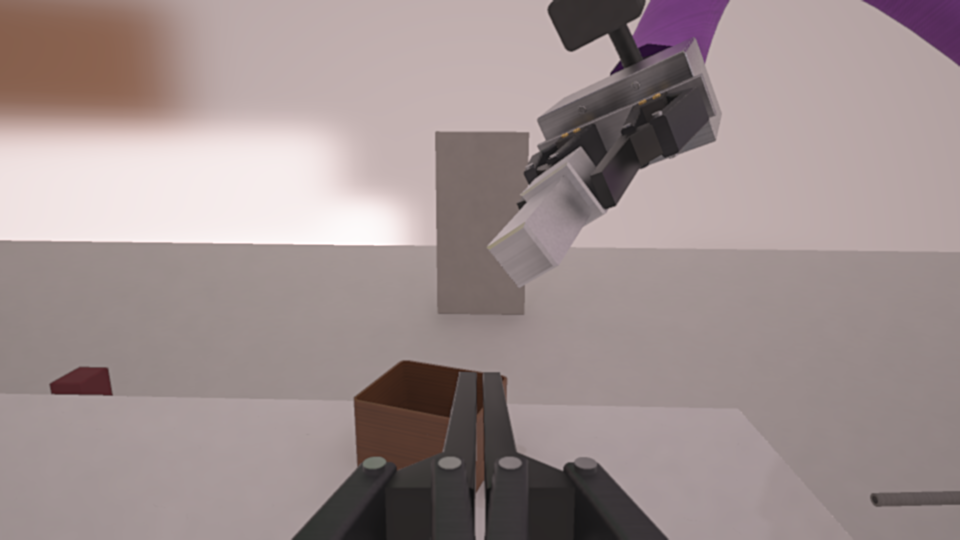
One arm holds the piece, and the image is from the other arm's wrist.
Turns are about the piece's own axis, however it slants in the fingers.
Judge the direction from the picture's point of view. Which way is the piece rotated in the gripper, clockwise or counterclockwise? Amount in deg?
Counterclockwise, 13.0°
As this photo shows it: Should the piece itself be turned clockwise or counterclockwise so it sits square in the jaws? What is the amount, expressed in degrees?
Clockwise, 13.0°
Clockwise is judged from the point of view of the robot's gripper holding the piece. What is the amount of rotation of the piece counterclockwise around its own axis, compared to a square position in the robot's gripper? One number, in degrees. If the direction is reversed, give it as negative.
-13.0
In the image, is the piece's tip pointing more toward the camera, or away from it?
Toward
